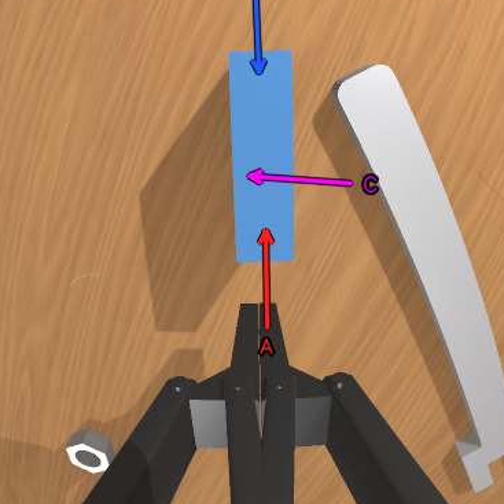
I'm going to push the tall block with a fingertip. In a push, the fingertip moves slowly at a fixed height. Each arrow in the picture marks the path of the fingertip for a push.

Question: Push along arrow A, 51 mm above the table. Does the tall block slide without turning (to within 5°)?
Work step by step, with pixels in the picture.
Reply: The push goes from (267, 327) to (265, 231).
In the picture, it goes mostly up.
The center of mass is at (260, 143). Projected to the push's height, it's at (262, 155).
The push's line passes through the center of mass.
Pushing up, through the center of mass, slides it with almost no turn.
Answer: Yes.
